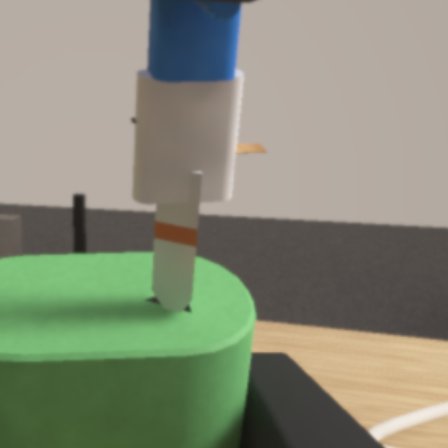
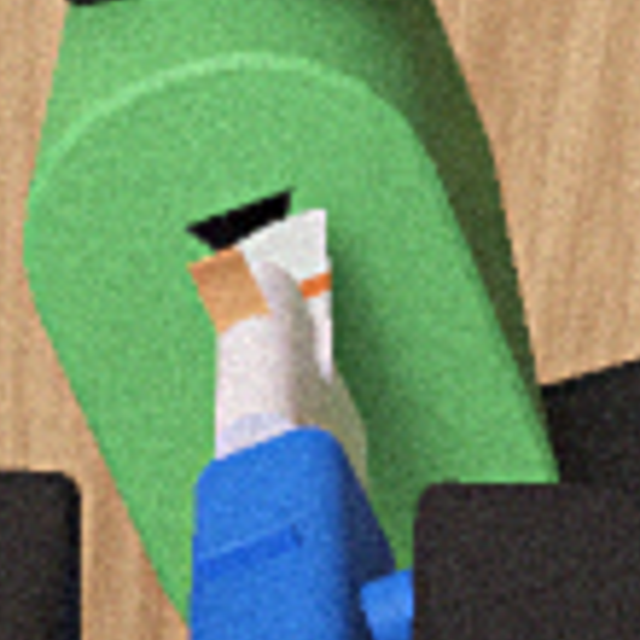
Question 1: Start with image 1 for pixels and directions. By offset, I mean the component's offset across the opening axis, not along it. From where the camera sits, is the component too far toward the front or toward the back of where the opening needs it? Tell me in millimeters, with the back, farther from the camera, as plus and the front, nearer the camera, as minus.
-1.8 mm
